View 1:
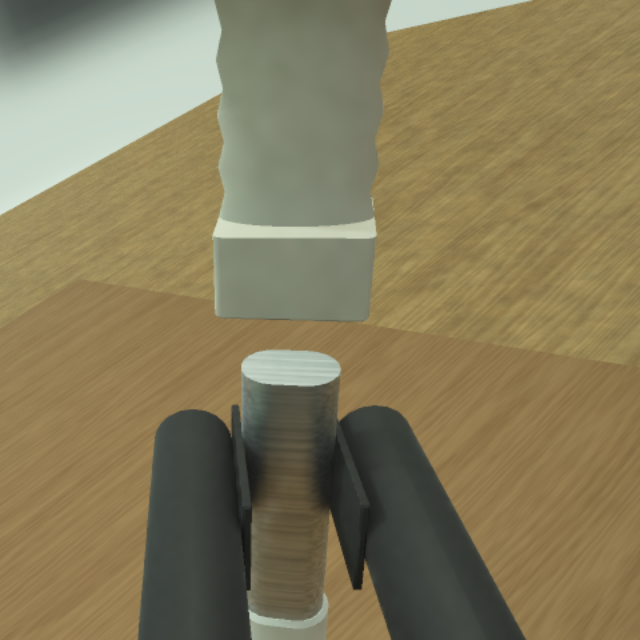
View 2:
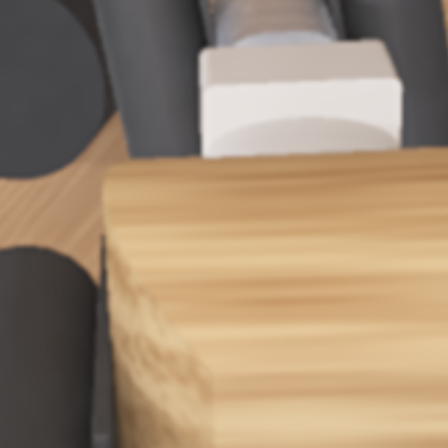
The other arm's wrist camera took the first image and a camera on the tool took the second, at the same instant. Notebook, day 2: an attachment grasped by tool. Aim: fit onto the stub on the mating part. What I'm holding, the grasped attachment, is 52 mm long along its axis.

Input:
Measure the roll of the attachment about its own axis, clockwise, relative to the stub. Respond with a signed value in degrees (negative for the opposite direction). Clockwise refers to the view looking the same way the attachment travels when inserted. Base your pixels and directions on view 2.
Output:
0
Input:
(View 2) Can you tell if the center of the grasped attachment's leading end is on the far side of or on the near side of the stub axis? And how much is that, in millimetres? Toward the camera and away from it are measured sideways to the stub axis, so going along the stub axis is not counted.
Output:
0 mm
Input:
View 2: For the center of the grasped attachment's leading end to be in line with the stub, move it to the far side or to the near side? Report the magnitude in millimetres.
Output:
0 mm
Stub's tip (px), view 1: (290,367)
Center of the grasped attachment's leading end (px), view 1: (292,295)
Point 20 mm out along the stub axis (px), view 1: (296,183)
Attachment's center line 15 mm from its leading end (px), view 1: (297,145)
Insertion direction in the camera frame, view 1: [0.07, 0.83, 0.55]
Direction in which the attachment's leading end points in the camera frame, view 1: [0.07, 0.83, 0.55]
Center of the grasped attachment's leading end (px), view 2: (292,109)
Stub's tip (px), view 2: (283,72)
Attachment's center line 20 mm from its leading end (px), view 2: (317,220)
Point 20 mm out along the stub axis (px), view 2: (305,169)
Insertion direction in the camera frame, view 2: [0.05, -0.44, 0.90]
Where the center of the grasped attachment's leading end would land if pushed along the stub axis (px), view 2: (283,72)
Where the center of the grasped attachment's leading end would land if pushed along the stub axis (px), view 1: (290,366)
